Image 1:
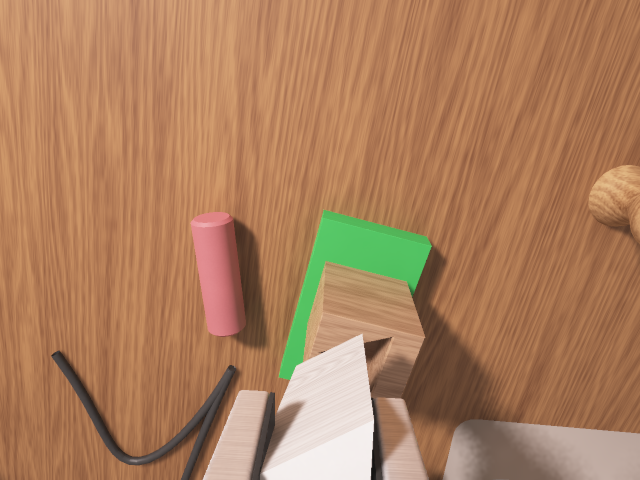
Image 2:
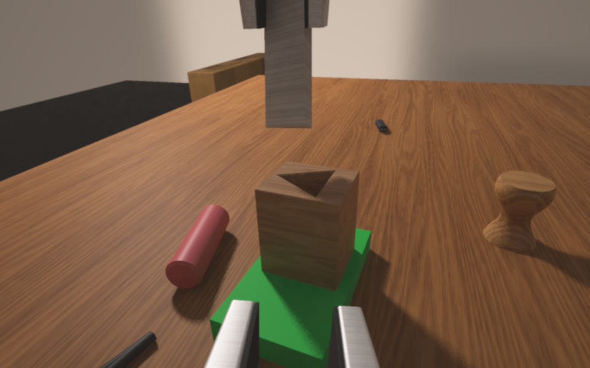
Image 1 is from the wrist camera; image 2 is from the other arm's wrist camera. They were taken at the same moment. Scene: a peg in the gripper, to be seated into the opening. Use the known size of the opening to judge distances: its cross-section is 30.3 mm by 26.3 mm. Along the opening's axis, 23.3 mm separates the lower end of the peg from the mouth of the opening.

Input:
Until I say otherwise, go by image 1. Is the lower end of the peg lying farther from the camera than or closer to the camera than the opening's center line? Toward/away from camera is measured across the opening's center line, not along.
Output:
Closer

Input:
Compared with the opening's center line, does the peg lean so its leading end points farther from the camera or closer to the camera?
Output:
Farther

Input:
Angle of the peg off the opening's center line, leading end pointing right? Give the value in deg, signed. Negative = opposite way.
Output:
0.6

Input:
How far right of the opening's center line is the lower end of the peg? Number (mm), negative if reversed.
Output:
-8.6

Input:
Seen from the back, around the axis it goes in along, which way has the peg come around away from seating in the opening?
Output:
Counterclockwise

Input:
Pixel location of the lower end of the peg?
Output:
(338, 369)

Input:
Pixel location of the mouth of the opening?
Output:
(360, 363)

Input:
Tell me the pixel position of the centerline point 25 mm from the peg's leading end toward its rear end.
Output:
(336, 393)

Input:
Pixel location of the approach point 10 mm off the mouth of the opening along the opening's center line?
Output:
(362, 378)

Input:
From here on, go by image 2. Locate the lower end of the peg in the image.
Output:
(293, 127)

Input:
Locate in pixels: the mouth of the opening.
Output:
(309, 179)

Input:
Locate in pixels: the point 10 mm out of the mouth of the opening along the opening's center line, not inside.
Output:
(309, 162)

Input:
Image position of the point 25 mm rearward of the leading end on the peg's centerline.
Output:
(293, 78)

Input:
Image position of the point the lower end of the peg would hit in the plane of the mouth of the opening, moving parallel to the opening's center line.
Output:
(295, 167)

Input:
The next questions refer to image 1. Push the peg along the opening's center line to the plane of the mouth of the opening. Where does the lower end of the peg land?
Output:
(338, 333)

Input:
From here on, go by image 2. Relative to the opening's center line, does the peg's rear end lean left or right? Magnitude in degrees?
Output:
0.7° right

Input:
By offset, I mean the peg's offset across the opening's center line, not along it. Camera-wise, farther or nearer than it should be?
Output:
Farther

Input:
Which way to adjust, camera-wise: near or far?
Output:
Near.
